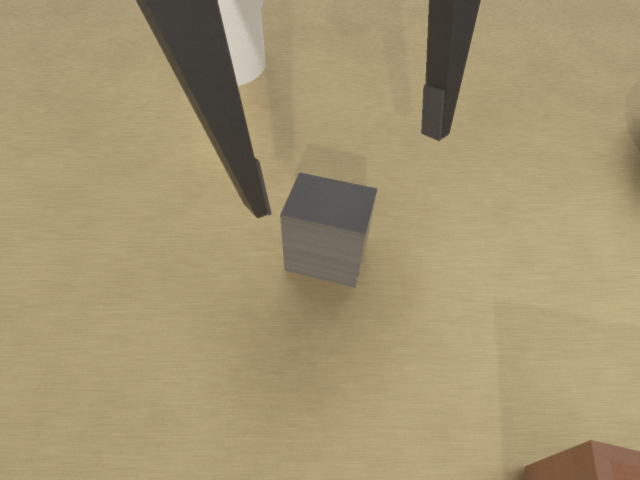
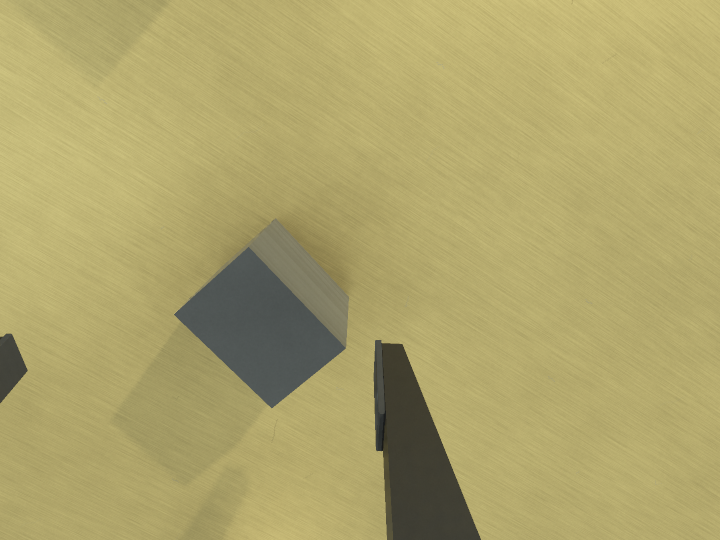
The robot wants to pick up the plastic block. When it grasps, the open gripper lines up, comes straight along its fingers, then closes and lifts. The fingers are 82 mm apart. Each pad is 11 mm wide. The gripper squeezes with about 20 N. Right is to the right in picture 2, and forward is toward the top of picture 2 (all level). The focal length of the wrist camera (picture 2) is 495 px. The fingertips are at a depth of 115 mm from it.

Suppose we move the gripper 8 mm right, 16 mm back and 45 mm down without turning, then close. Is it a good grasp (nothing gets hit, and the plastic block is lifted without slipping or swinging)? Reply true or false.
false

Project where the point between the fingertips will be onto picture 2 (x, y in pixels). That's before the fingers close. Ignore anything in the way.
(269, 338)
